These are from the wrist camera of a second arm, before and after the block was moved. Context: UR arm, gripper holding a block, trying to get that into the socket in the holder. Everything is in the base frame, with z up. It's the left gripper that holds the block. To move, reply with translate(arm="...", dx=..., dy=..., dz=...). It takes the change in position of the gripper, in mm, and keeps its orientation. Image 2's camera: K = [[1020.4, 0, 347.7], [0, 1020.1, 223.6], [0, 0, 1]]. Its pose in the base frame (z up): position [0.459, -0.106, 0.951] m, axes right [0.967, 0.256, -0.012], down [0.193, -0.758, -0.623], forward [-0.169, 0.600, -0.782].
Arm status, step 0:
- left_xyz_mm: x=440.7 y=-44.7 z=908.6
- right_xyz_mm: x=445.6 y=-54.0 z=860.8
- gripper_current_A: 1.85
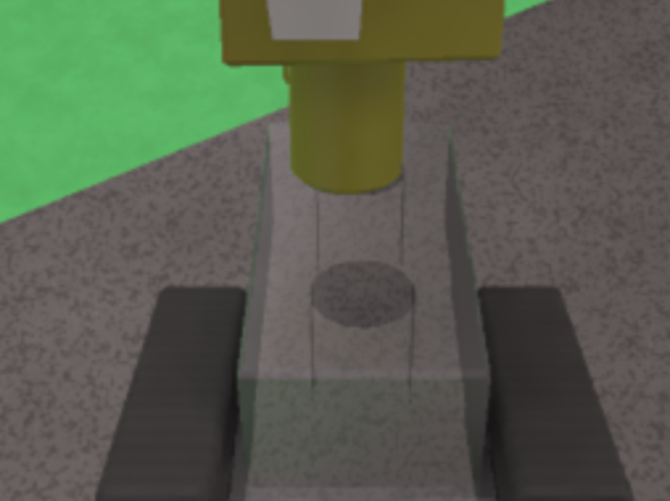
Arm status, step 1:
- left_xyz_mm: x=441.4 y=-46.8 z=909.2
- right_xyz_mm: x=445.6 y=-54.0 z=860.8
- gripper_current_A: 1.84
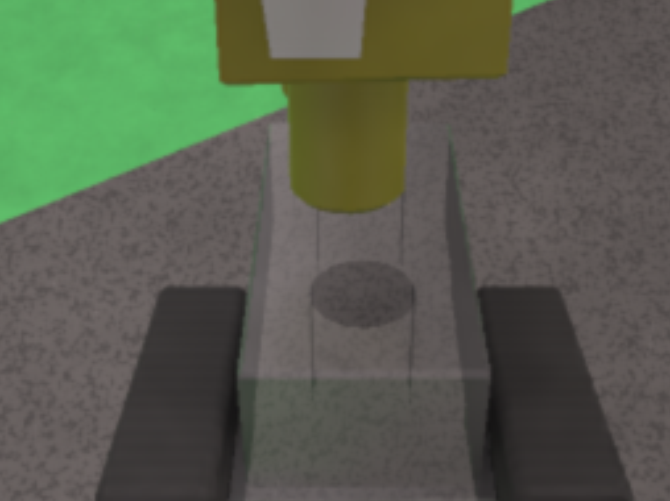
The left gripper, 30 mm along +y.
translate(arm="left", dx=0.0, dy=30.0, dz=0.0)

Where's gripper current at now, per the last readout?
1.84 A
